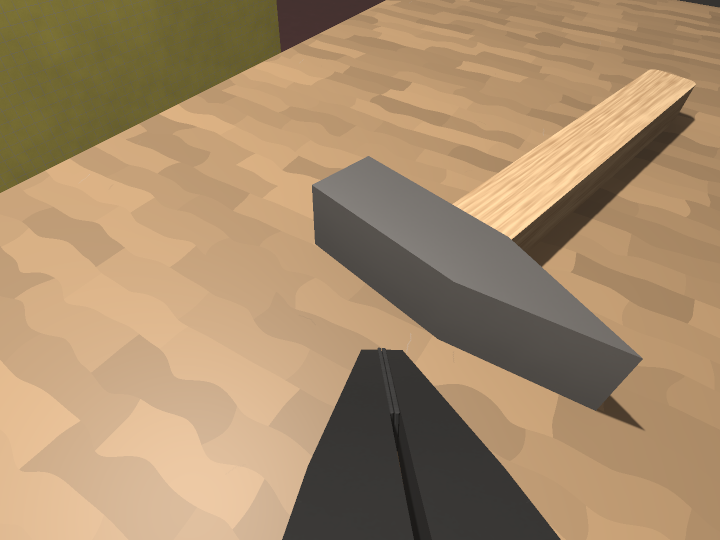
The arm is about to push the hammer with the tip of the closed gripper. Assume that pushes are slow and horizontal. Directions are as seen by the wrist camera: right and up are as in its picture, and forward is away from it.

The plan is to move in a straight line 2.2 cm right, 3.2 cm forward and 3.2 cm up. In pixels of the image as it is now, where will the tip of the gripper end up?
(440, 252)

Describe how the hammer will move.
It slides along with almost no turn.
